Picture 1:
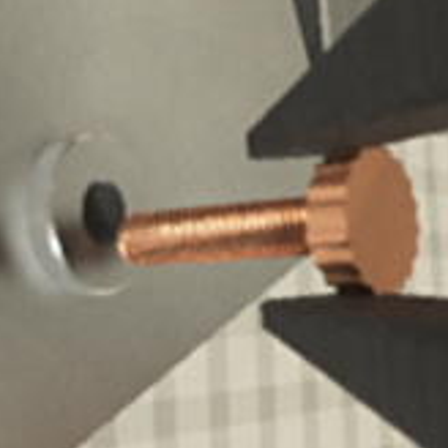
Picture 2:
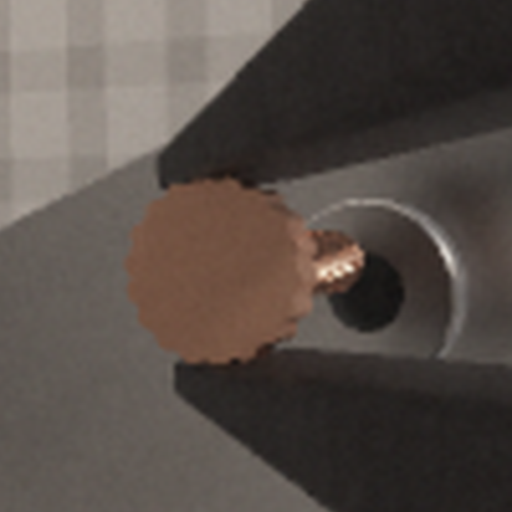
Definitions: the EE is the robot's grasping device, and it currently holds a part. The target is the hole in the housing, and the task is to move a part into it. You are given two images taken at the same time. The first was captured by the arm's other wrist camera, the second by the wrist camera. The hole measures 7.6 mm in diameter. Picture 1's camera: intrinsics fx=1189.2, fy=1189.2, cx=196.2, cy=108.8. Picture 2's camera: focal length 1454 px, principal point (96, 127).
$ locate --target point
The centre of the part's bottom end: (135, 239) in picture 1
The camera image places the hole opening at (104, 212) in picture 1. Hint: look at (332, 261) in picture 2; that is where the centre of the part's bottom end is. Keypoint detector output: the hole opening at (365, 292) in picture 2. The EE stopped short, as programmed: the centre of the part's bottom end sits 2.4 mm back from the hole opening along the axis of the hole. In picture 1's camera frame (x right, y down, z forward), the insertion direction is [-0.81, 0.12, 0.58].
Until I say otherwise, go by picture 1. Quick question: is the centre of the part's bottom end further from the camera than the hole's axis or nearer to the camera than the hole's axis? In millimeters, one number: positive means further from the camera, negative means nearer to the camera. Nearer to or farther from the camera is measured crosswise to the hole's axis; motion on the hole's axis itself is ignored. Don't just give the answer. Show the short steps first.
Picture 1: tip at (135, 239), hole at (104, 212)
Picture 2: tip at (332, 261), hole at (365, 292)
Let g be the gap along the axis, d the offset away from picture 1's camera, and s the offset downward in picture 1
s ≈ 3.2 mm
In picture 1 it looks 3.1 mm out along the axis: 0.76 g + 0.65 d - 0.01 s = 3.1
In picture 2 it looks 2.5 mm out along the axis: 0.31 g + 0.95 d - 0.05 s = 2.5
Solving: g = 2.4 mm, d = 2.0 mm
=> +2.0
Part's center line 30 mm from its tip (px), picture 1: (374, 220)
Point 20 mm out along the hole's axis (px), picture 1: (256, 197)
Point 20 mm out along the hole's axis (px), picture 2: (288, 303)
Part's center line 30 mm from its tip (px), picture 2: (215, 270)
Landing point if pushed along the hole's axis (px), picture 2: (340, 260)
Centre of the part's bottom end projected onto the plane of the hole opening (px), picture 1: (118, 240)
